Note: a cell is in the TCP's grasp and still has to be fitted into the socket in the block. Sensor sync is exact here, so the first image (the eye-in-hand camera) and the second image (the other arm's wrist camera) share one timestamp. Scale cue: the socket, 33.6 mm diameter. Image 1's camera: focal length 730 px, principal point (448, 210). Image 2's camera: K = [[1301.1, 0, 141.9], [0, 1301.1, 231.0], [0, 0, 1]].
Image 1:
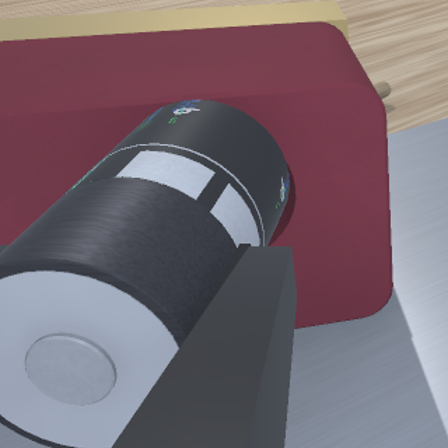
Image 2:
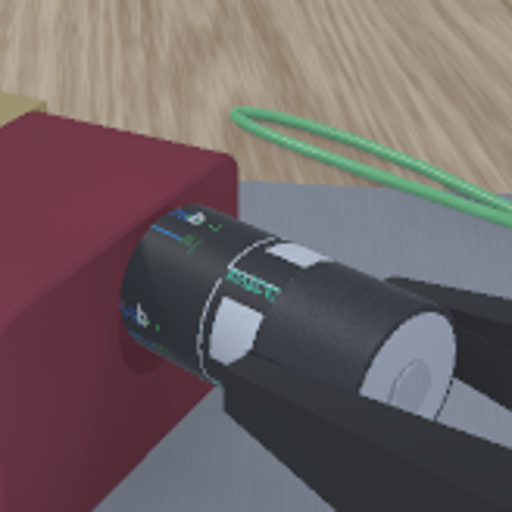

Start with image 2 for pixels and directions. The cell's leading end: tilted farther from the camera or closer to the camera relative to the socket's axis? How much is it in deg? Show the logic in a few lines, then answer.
If it were straight, the cell would be seen about 64° from end-on
It's seen about 51° from end-on
Its back end leans 64 - 51 = 13° closer to the camera, so its leading end points farther from the camera
Answer: Farther, 13°
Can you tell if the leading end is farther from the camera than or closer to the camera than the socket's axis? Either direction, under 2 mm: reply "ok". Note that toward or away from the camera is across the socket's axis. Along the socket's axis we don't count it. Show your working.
Image 2: leading end at (176, 276), socket at (159, 300)
Image 1: leading end at (210, 175), socket at (217, 197)
Let g be the gap along the axis, d the offset away from image 2's camera, and s the offset downward in image 2
s ≈ -6.0 mm
In image 2 it looks 2.0 mm out along the axis: 0.9 g + 0.44 d + 0.01 s = 2.0
In image 1 it looks -1.4 mm across the axis (right is positive): 0.91 d - 0.42 s = -1.4
Solving: g = 4.4 mm, d = -4.3 mm
Answer: Closer
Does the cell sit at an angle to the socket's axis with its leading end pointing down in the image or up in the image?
Up
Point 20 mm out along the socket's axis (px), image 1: (217, 242)
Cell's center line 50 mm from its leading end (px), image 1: (108, 317)
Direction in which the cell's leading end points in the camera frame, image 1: [0.01, -0.46, 0.89]
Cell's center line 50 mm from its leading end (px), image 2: (359, 365)
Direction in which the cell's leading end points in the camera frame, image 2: [-0.68, -0.31, 0.67]
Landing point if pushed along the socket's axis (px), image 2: (158, 271)
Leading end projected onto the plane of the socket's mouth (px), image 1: (210, 166)
